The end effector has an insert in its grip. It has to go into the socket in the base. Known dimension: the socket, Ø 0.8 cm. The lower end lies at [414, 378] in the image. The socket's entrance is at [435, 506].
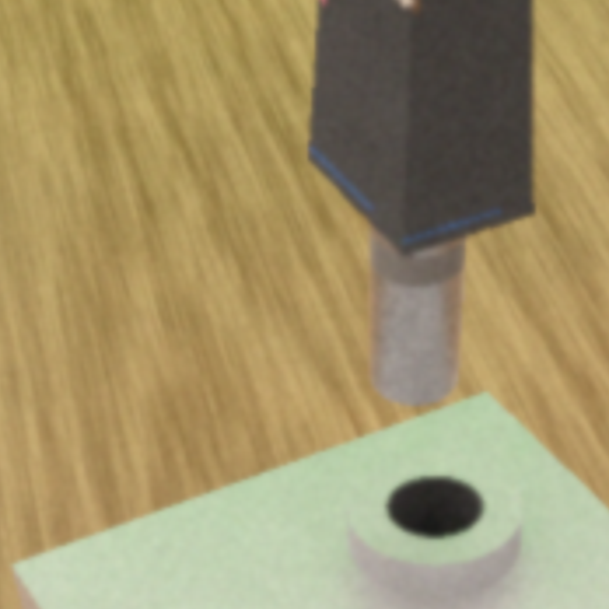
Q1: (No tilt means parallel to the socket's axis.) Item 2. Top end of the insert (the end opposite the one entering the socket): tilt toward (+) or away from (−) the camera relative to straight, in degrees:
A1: 2°

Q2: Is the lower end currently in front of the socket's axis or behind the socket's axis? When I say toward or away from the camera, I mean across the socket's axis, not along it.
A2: Behind

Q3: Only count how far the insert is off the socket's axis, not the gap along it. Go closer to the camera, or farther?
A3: Closer.
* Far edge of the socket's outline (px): [434, 477]
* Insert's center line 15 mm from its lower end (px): [418, 212]
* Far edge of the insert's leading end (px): [414, 350]
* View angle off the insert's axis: 53°
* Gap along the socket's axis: 11.1 mm
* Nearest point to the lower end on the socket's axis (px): [435, 396]
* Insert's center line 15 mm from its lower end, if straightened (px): [412, 207]
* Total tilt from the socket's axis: 3°
